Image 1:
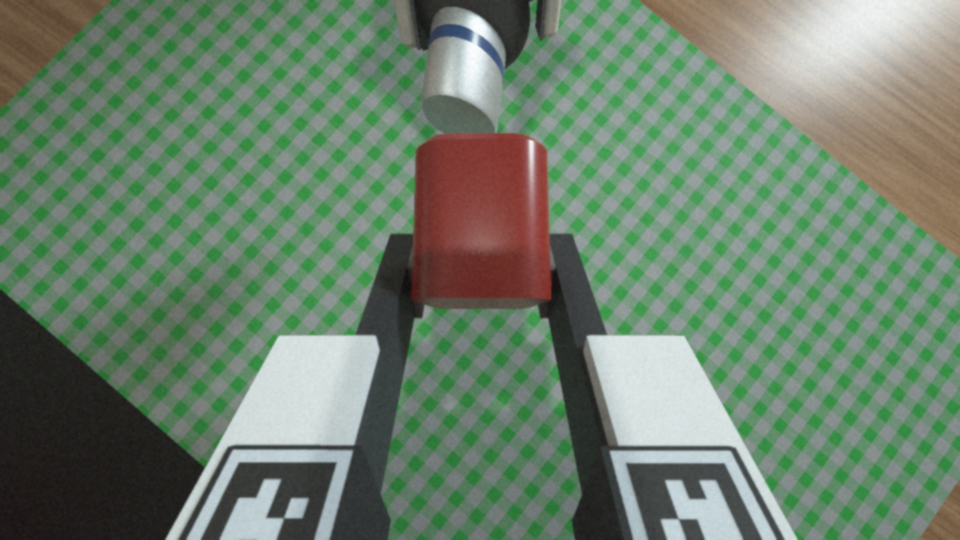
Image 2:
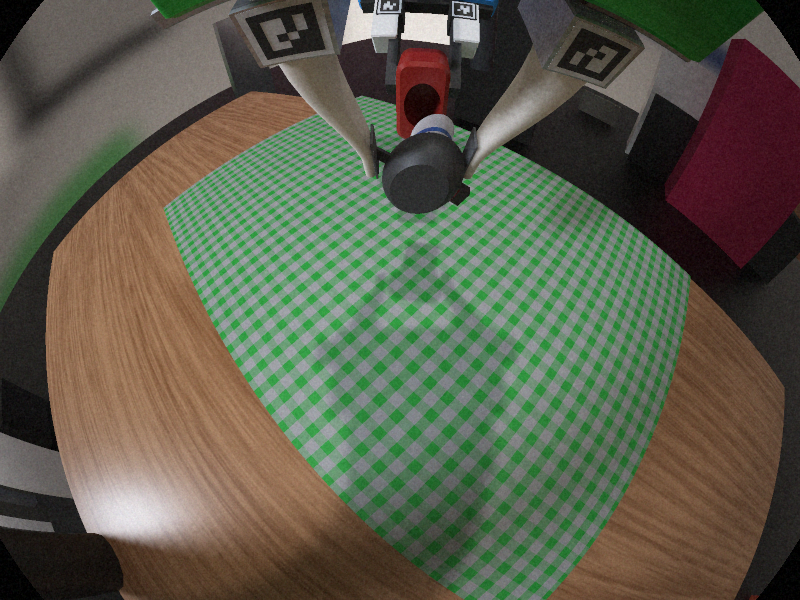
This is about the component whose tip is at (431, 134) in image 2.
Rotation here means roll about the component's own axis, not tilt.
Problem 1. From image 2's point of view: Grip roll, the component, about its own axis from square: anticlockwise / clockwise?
Clockwise
